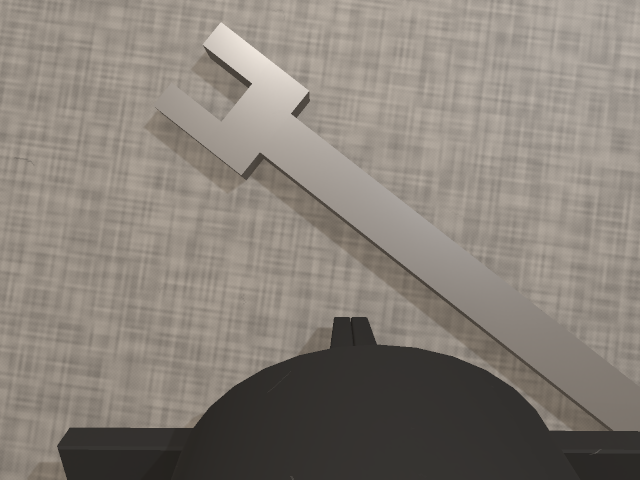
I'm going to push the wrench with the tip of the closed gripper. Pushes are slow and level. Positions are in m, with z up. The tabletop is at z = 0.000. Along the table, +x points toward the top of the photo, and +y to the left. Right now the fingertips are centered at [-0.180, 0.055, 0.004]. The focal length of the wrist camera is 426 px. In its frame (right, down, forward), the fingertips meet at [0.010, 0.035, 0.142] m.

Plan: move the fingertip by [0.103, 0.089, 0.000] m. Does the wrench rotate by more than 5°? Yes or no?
No
